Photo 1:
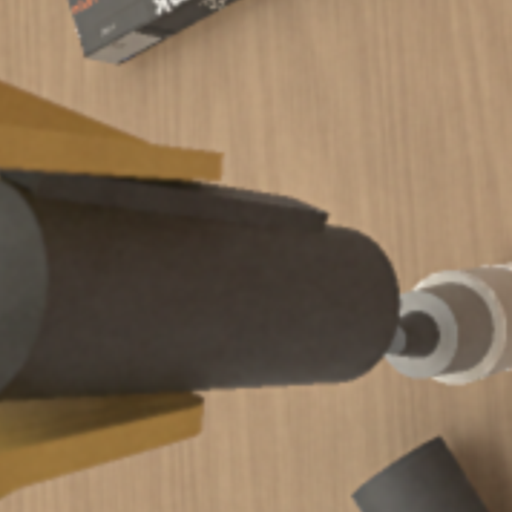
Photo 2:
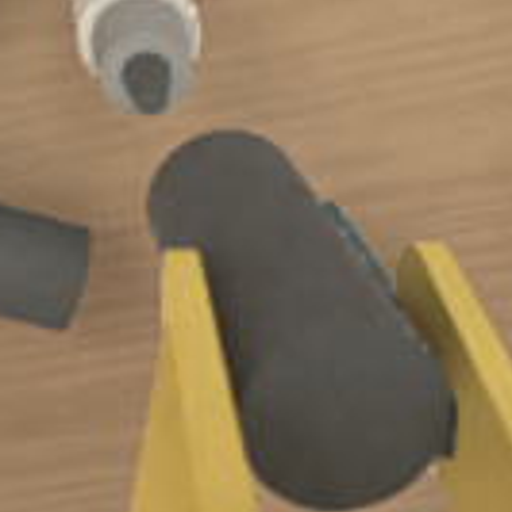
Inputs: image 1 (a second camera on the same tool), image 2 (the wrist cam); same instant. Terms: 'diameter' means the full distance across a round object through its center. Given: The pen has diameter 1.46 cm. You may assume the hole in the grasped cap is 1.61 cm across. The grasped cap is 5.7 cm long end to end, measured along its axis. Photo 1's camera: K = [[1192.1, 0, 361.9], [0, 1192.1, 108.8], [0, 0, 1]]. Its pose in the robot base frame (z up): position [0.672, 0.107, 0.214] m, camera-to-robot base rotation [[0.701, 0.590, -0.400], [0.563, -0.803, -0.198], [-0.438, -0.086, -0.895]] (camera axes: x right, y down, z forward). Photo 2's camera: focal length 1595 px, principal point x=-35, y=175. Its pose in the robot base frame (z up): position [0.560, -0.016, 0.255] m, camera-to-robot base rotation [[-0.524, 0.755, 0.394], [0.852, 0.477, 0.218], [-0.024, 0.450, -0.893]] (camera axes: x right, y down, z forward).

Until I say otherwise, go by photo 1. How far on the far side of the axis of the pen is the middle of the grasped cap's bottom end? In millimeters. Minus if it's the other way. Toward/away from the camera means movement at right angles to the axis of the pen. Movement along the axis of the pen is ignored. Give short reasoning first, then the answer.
Photo 1: leading end at x=335, y=304, pen at x=392, y=339
Photo 2: leading end at x=223, y=202, pen at x=151, y=101
Let g be the gap along the axis, d the offset away from photo 1's camera, and s the offset downward in photo 1
s ≈ -5.9 mm
In photo 1 it looks 6.1 mm out along the axis: 0.42 g + 0.9 d + 0.04 s = 6.1
In photo 2 it looks 14.1 mm out along the axis: 0.42 g - 0.91 d + 0.07 s = 14.1
Solving: g = 24.8 mm, d = -4.5 mm
Final answer: -4.5
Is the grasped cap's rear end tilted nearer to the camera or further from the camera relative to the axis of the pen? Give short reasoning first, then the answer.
Leading end at x=335, y=304
50 mm back along its center line: x=27, y=291
If it were straight, that would be at x=74, y=338
The difference has a component of 45.3 px further from the camera
At about 8.87 px/mm, that's 45.3 / 8.87 = 5.1 mm
Its rear end leans asin(5.1 / 50) = 6° that way, so its leading end points nearer to the camera
Final answer: Further
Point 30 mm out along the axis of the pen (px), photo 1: x=290, y=361
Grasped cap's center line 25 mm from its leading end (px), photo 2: x=268, y=281
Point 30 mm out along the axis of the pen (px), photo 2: x=171, y=202
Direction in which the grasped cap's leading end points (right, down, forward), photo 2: [-0.04, -0.33, 0.94]
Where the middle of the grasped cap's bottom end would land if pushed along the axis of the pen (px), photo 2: x=202, y=119
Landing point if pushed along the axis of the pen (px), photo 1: x=414, y=293
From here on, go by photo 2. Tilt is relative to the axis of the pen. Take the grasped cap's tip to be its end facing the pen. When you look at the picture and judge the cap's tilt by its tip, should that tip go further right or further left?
The tip should go further right.
